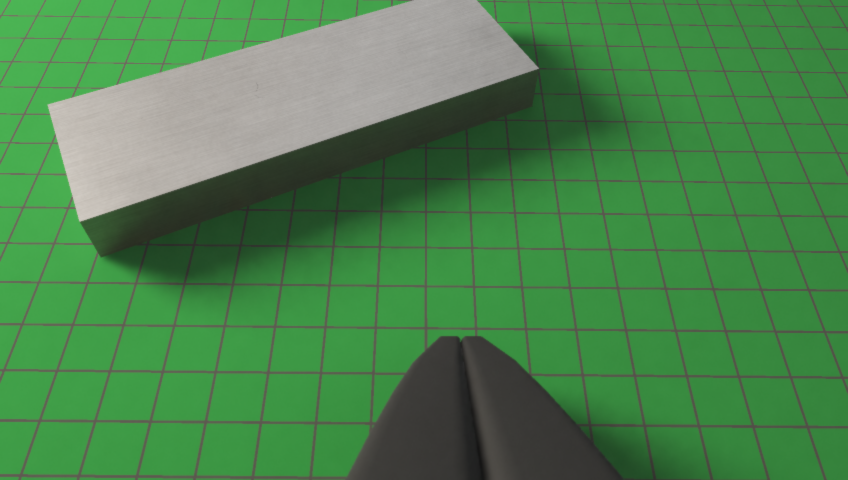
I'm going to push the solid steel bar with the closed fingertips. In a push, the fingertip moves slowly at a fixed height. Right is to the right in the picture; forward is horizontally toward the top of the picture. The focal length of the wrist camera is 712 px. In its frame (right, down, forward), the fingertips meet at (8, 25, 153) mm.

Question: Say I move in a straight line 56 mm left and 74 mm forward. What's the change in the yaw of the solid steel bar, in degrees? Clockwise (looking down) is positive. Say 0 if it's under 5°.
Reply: 23

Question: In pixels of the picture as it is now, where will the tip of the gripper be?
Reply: (251, 116)

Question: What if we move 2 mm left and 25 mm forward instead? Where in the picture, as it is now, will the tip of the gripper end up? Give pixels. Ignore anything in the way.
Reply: (449, 264)
